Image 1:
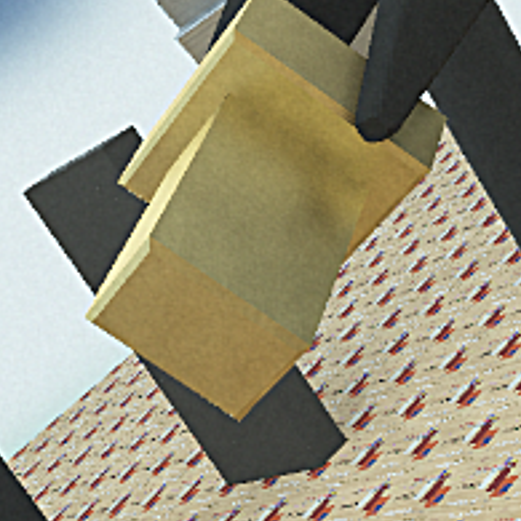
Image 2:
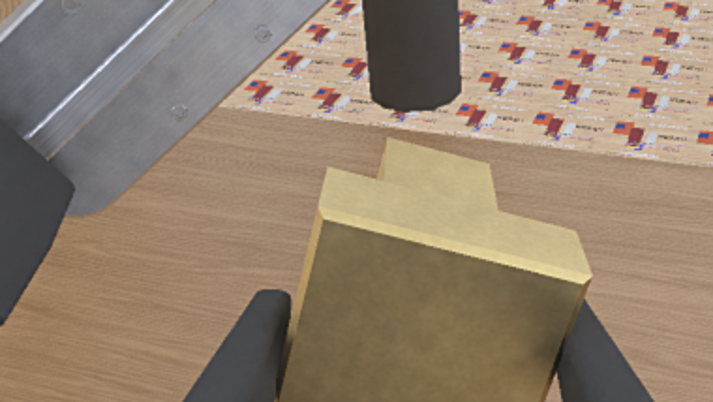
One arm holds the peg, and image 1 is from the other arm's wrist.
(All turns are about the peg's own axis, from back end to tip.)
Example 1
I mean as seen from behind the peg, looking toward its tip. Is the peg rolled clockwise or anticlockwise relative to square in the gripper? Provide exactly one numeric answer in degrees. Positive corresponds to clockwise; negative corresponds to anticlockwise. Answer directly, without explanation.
15.2
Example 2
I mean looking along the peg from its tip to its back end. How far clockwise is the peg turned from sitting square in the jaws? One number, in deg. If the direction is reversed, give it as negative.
-15.2
